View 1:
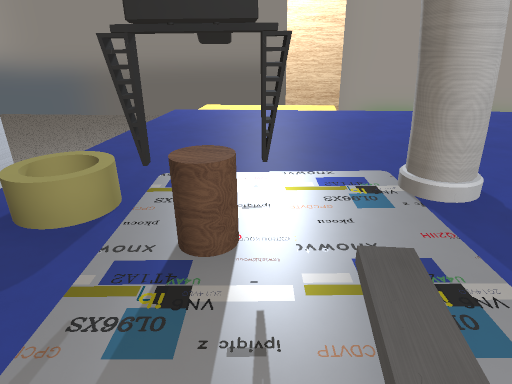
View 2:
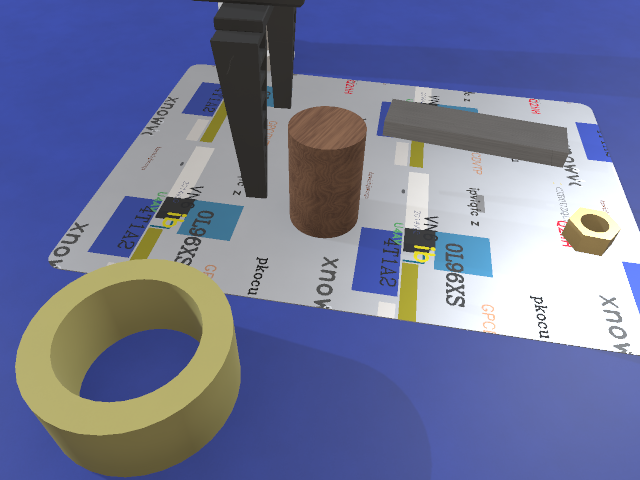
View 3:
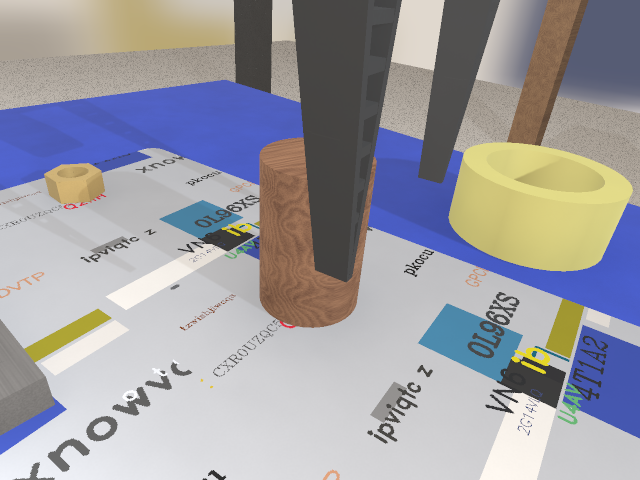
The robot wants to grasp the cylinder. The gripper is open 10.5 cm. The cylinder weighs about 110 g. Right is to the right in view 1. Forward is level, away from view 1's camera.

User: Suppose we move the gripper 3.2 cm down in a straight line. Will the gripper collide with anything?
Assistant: No.
